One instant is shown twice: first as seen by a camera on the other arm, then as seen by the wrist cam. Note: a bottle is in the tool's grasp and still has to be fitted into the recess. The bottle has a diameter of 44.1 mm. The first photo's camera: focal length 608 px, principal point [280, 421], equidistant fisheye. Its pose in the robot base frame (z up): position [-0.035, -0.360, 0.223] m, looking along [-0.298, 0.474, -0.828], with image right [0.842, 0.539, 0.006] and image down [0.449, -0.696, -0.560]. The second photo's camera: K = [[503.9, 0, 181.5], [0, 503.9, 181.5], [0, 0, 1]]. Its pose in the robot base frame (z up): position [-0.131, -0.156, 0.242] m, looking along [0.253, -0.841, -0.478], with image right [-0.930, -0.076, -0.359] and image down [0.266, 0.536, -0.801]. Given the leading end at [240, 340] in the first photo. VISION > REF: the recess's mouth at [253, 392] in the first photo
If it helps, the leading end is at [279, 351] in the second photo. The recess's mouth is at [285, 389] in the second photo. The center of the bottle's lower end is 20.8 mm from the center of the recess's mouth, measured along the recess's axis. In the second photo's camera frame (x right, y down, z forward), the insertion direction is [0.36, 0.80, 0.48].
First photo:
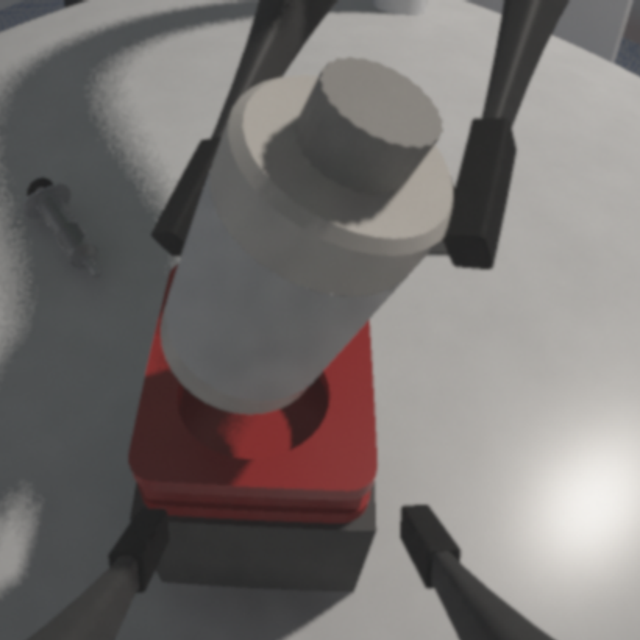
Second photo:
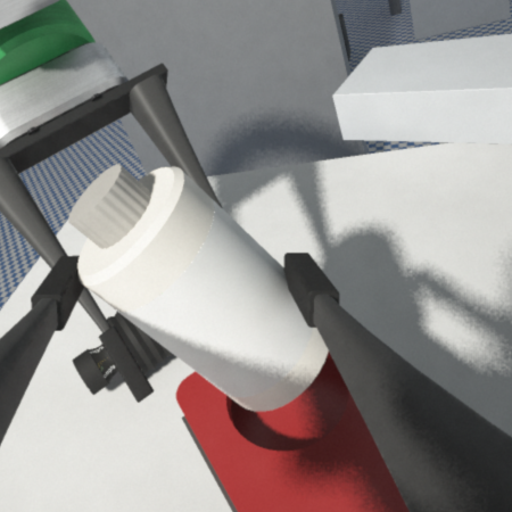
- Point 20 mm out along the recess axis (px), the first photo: [251, 348]
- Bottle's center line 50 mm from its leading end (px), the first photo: [305, 228]
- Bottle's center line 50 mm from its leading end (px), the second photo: [180, 266]
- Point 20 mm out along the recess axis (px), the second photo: [270, 354]
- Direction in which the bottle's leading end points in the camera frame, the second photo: [0.68, 0.64, 0.35]
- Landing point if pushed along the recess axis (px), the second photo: [294, 388]
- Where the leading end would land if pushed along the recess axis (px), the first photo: [243, 387]
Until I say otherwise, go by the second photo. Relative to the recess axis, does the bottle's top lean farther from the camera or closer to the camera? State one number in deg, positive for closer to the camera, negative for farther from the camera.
-6
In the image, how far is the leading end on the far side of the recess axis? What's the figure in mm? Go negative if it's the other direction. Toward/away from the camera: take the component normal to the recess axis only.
-1
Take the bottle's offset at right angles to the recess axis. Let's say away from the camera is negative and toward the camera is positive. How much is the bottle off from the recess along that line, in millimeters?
+1 mm
